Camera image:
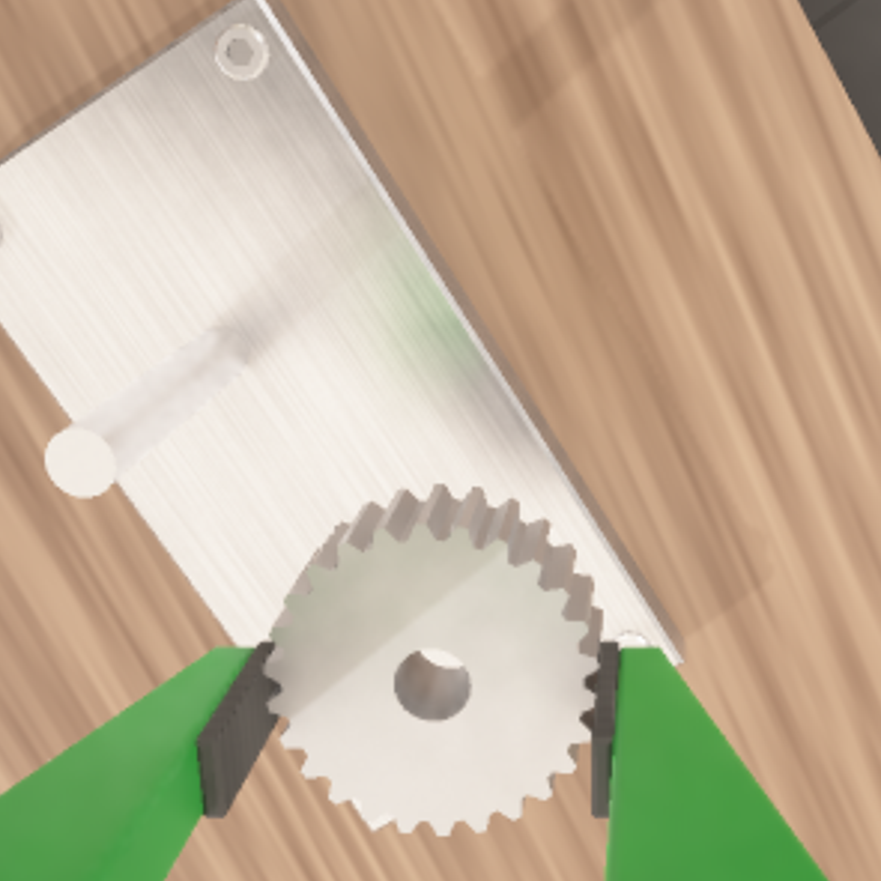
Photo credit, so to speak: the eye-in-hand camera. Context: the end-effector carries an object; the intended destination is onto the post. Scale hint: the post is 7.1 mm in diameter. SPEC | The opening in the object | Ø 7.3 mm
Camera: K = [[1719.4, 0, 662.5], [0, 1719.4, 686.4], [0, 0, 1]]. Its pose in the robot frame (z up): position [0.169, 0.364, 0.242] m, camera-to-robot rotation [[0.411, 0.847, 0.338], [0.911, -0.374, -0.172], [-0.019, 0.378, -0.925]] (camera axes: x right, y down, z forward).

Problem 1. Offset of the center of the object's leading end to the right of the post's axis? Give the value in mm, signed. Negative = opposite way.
36.8
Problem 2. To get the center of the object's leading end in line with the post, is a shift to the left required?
Yes
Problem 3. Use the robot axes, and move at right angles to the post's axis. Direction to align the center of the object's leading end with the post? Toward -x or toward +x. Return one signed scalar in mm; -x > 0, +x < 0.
30.5
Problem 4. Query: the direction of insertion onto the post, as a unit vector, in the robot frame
[0.00, 0.00, -1.00]
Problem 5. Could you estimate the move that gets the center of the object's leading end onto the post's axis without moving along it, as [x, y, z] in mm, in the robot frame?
[-30.5, -26.6, 0.0]
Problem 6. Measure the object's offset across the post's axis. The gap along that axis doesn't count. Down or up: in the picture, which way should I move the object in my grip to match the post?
up
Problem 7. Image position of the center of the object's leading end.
(450, 634)
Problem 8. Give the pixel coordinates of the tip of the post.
(80, 463)
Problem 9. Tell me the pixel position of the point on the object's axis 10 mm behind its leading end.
(438, 668)
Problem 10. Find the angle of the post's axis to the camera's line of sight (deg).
24°
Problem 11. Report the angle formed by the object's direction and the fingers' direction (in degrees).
0°
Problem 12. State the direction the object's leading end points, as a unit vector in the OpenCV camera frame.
[0.00, -0.36, 0.93]
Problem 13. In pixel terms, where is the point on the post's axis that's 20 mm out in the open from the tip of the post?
(6, 520)
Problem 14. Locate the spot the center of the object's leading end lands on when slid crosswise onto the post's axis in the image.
(70, 471)
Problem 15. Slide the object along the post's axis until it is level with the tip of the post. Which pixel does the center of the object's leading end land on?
(454, 624)
